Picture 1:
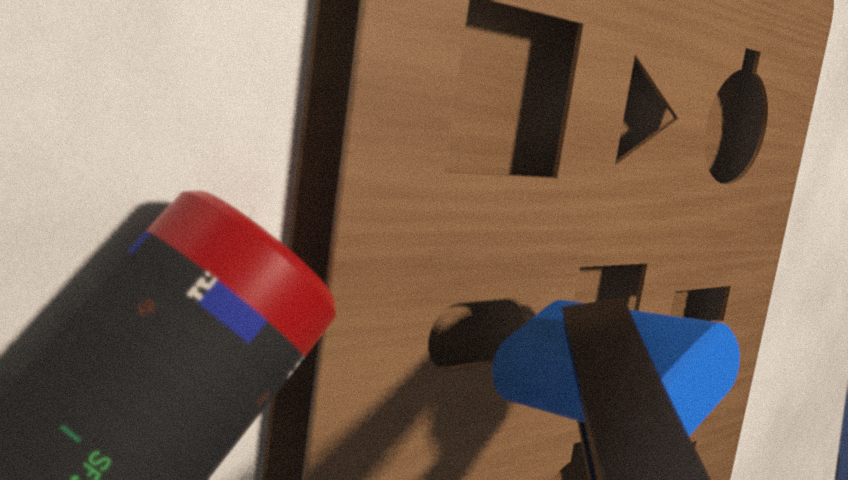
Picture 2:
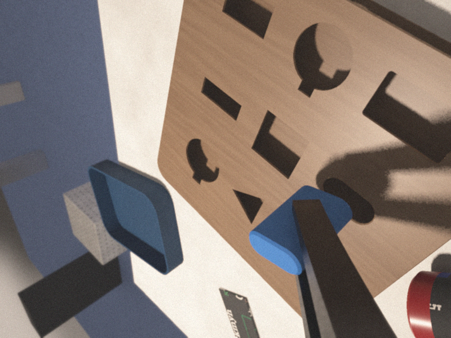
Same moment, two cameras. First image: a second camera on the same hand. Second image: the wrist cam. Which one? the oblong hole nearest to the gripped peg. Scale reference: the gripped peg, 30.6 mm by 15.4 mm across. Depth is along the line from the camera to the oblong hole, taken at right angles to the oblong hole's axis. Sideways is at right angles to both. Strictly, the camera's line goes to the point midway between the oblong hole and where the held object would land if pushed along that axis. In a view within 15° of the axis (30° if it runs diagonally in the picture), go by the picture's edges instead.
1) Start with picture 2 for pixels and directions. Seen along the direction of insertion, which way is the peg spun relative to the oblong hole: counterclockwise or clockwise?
It's spun counterclockwise.
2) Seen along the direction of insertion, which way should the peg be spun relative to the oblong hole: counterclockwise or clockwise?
It should be spun clockwise.
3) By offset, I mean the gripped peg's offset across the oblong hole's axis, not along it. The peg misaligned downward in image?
No
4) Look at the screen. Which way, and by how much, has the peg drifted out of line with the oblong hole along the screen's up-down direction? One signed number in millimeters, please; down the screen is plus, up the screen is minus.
-7 mm
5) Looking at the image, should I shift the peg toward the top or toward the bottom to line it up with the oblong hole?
Shift it toward the bottom of the image.
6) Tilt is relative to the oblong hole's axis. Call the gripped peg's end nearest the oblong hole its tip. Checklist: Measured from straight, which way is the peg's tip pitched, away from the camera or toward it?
The tip is pitched 10° toward the camera.
